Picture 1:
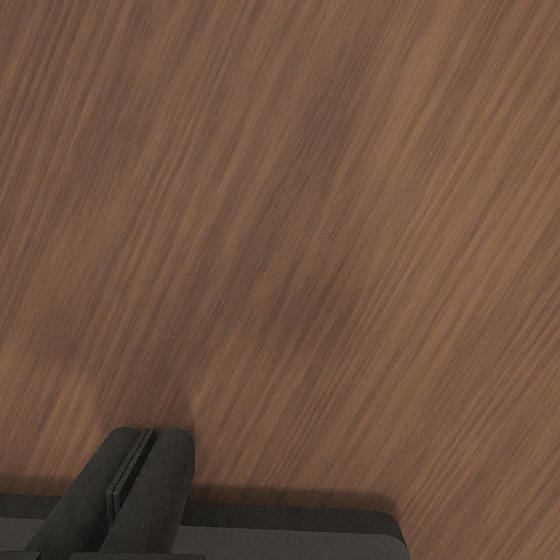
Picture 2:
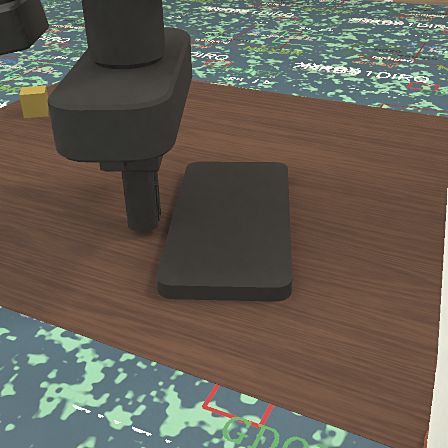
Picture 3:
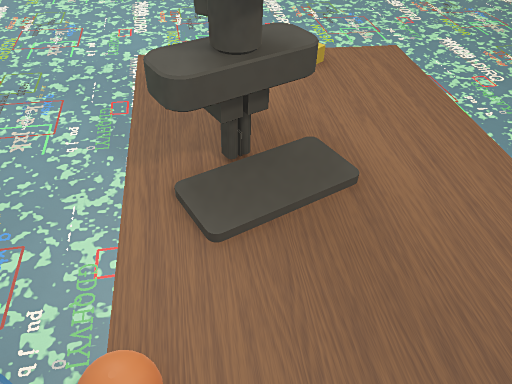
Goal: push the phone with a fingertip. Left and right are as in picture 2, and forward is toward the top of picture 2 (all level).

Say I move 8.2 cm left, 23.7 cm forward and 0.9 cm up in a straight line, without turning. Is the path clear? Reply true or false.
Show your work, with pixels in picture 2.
Path of the gripper's tip: (144, 219) to (82, 83)
Height above the table: 0.5 cm to 1.4 cm
Nothing is in the way.
Answer: true
